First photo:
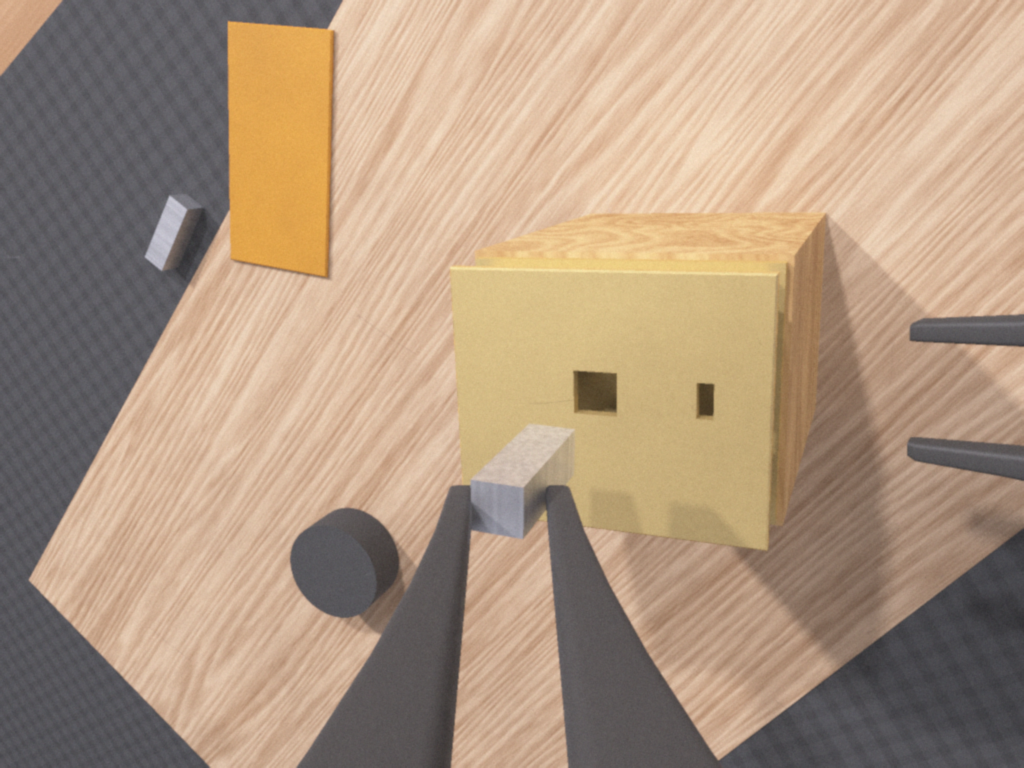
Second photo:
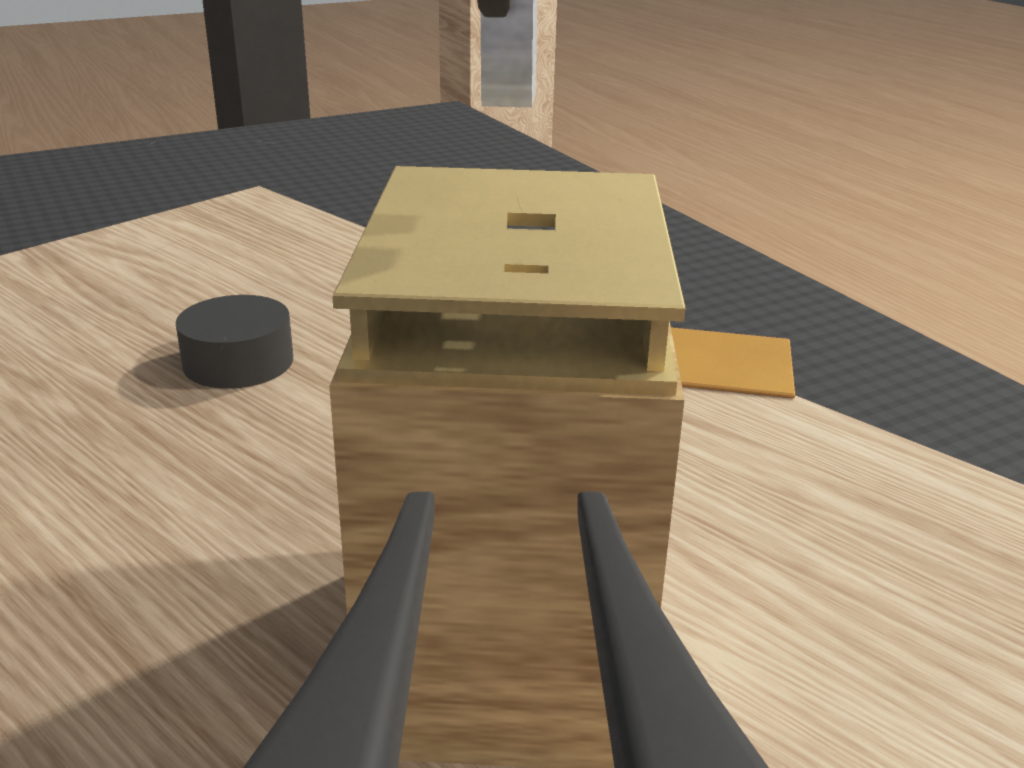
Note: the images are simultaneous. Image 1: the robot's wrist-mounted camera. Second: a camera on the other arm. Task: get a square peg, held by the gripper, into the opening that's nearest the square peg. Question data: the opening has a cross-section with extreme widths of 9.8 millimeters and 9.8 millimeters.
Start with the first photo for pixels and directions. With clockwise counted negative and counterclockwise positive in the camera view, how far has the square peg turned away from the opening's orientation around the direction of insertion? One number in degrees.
-3°

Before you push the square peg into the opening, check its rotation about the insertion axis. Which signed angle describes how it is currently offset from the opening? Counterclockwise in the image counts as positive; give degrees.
-3°

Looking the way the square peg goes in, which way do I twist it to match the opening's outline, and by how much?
Counterclockwise, 3°

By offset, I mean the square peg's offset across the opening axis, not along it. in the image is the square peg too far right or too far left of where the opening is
too far left

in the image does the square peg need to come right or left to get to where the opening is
right

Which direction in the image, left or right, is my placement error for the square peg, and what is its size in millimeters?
Left, 1.5 mm

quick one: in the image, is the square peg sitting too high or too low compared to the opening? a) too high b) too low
b

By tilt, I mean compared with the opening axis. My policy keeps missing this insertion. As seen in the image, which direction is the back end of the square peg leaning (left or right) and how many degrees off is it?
Right, 2 degrees

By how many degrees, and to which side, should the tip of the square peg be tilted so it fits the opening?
2° to the right
